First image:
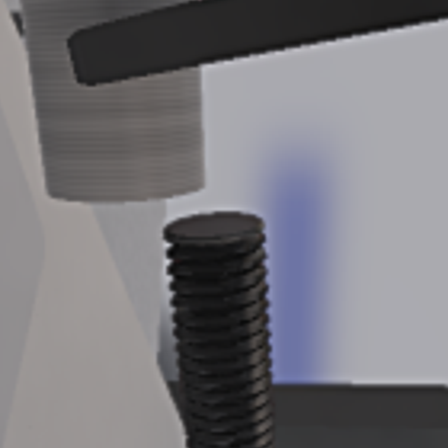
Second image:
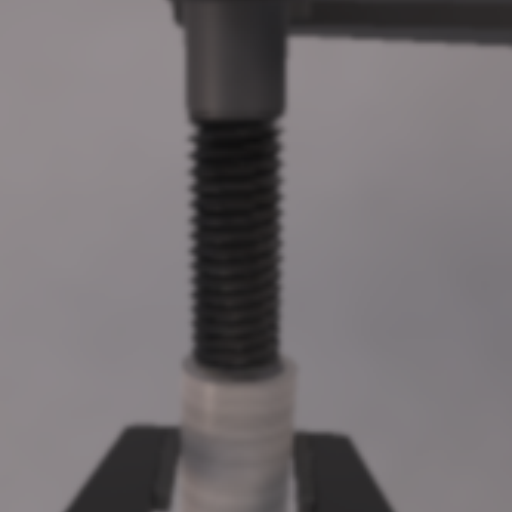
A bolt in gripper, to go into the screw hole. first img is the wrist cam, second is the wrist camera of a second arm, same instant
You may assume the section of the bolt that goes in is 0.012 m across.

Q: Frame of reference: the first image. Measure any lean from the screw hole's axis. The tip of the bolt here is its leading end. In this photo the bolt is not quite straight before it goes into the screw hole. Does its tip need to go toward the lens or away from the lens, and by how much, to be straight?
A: Away from the lens, 2°
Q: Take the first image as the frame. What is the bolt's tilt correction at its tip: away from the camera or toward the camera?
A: The tip needs 2° away from the camera.
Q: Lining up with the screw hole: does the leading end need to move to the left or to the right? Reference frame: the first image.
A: Left
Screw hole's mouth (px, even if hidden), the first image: x=126, y=187
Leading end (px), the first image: x=213, y=223
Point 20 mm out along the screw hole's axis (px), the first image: x=142, y=359
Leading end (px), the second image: x=236, y=360
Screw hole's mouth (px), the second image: x=239, y=365
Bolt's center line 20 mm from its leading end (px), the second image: x=236, y=209
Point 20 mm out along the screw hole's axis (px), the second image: x=245, y=228
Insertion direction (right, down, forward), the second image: [-0.04, 0.94, 0.34]
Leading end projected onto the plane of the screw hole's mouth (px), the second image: x=234, y=389
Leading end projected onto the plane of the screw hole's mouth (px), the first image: x=212, y=184
